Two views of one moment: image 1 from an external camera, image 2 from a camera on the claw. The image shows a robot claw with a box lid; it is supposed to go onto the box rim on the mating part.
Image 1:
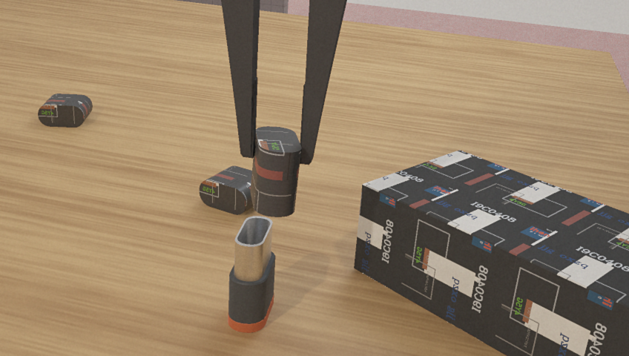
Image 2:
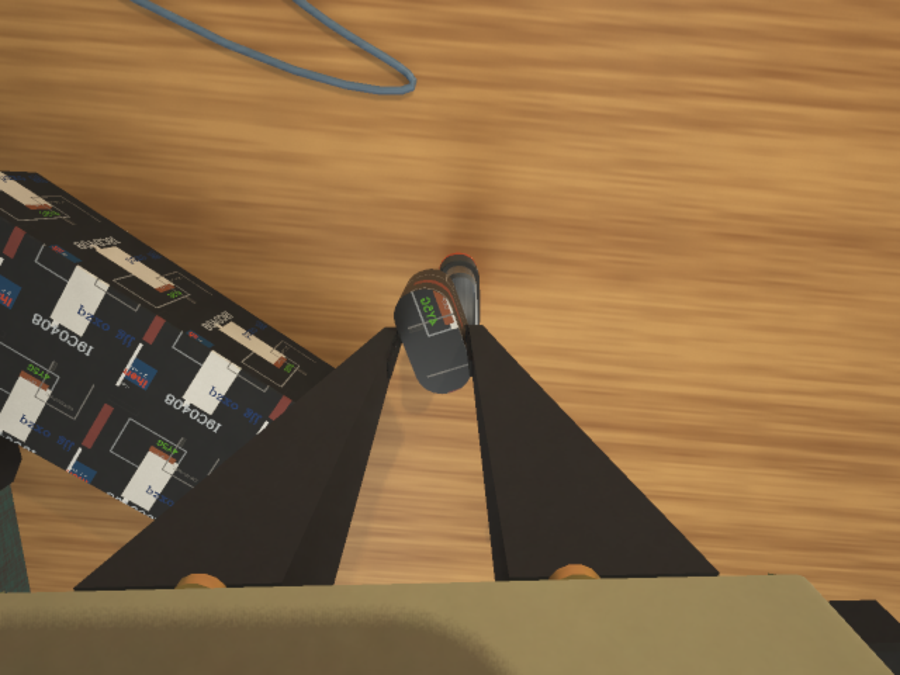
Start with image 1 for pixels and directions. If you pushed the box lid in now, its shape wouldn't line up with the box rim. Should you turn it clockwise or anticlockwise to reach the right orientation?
Turn it clockwise.
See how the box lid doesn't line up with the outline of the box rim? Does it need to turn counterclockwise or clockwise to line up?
clockwise
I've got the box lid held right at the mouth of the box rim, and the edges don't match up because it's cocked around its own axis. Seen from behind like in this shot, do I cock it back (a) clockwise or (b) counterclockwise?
a
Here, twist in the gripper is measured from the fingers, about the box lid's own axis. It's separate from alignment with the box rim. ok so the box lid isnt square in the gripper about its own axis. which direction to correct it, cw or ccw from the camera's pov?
cw
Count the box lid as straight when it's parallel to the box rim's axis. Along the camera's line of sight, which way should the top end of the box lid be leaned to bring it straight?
Toward the camera
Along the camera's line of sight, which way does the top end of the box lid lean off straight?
Away from the camera
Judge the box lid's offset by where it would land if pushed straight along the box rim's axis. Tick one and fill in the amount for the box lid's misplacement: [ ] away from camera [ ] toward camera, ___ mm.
Toward camera, 4 mm
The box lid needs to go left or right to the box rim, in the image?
Left
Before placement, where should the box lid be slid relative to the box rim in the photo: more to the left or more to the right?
It should be slid more to the left.
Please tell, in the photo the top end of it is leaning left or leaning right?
right
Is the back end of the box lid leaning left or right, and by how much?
Right, 3°
